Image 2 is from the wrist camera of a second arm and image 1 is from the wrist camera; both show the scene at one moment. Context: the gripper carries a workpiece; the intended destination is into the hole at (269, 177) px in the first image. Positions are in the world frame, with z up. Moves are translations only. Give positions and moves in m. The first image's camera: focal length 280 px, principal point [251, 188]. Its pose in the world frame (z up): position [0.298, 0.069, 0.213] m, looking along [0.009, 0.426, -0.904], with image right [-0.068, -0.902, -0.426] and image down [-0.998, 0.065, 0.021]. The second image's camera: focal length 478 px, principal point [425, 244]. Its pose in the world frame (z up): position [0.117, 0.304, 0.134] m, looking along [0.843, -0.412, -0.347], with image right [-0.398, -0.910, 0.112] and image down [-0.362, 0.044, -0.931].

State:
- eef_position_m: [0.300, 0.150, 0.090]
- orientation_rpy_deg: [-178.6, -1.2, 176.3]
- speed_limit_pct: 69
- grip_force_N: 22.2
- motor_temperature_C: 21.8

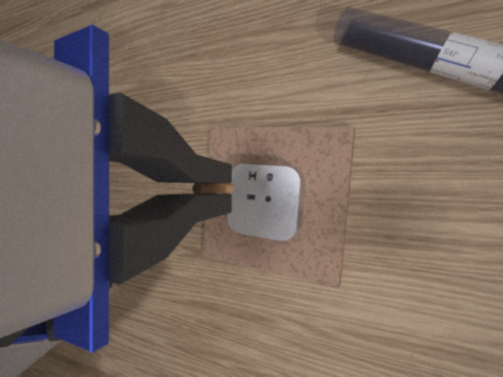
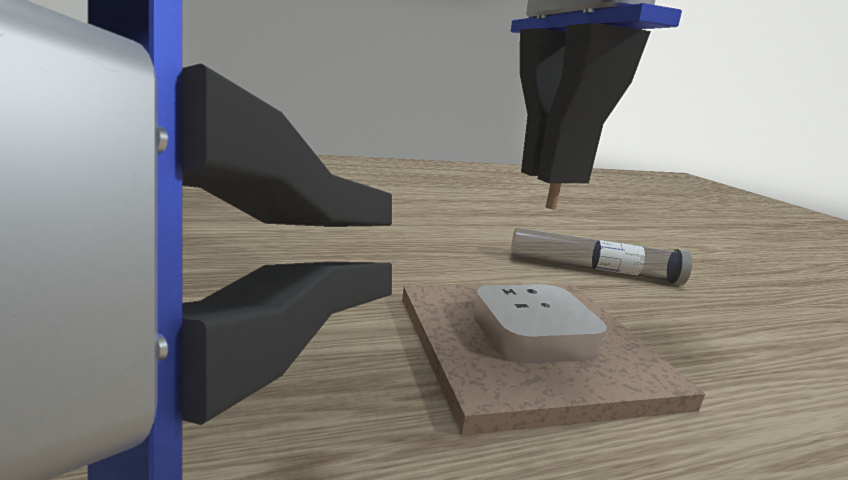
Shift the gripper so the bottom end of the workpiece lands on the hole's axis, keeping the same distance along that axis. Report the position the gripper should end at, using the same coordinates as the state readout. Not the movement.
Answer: [0.307, 0.145, 0.090]
